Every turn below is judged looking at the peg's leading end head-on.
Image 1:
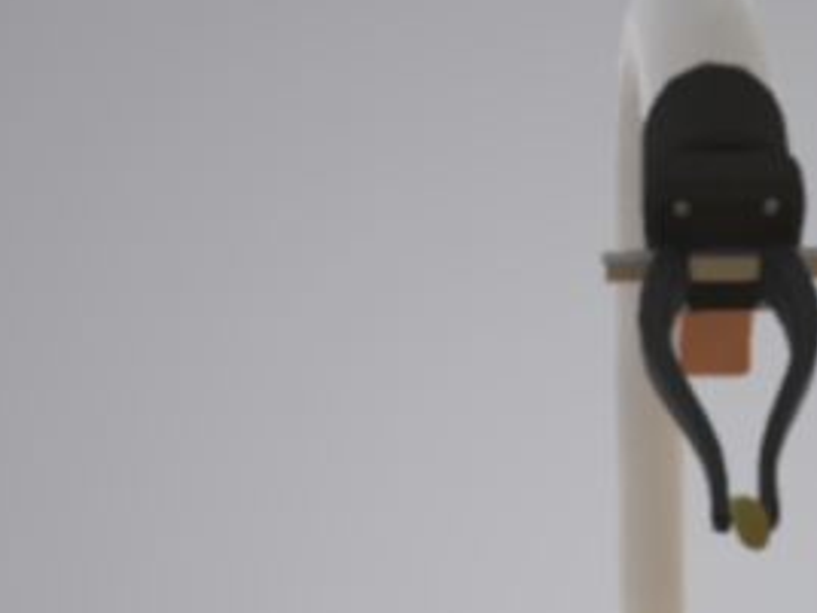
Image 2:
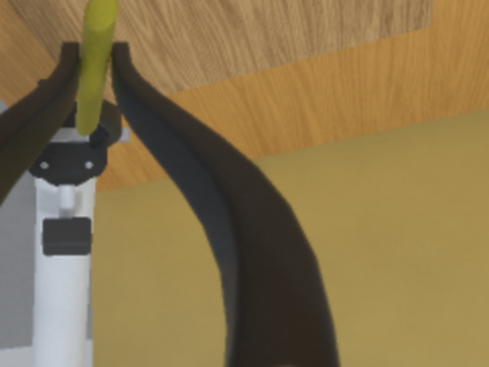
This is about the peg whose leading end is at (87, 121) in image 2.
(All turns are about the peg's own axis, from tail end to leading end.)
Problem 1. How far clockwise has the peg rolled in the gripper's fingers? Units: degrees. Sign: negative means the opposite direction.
-20
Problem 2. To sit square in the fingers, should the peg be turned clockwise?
Yes
